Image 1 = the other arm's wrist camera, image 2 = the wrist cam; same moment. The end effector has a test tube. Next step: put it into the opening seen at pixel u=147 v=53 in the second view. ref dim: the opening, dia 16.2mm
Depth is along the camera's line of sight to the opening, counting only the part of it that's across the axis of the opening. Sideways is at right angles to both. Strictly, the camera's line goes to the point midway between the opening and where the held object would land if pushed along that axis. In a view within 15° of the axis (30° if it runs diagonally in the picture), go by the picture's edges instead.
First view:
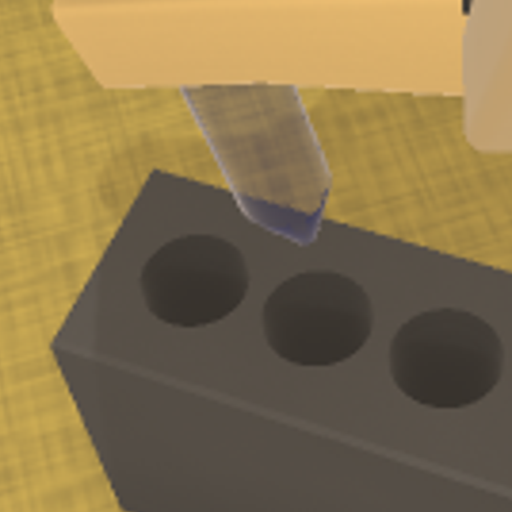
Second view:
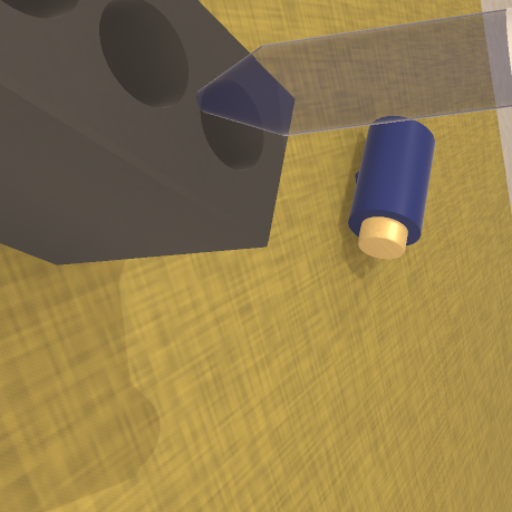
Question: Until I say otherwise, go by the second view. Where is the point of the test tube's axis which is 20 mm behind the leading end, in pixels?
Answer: (330, 83)

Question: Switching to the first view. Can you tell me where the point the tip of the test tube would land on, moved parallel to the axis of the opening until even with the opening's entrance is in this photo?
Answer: (310, 270)

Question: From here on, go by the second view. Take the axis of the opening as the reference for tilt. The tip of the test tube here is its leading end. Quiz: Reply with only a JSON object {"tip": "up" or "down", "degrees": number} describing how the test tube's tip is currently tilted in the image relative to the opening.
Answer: {"tip": "up", "degrees": 2.2}

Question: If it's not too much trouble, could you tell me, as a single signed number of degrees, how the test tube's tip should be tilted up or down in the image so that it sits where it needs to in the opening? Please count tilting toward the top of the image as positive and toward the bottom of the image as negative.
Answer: -2.2°

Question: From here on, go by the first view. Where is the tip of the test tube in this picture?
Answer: (305, 235)

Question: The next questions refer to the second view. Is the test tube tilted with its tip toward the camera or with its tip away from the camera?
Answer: It's tilted 9.8° with its tip toward the camera.

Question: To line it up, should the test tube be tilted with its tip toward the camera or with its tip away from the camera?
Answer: Tilt it 9.8° with its tip away from the camera.

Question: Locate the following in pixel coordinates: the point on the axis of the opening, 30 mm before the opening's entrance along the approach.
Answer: (319, 17)

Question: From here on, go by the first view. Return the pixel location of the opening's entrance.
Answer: (317, 317)

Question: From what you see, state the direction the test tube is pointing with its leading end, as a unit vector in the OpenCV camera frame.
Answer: [0.23, 0.50, 0.83]

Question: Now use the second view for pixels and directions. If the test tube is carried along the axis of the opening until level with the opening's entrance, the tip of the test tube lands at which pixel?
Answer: (157, 109)

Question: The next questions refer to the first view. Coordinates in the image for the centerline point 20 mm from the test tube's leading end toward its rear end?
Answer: (266, 149)

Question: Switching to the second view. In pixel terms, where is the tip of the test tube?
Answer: (203, 101)

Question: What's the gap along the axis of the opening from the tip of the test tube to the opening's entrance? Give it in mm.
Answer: 8.6 mm

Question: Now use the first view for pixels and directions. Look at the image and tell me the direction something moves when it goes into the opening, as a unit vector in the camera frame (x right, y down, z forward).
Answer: [0.06, 0.54, 0.84]
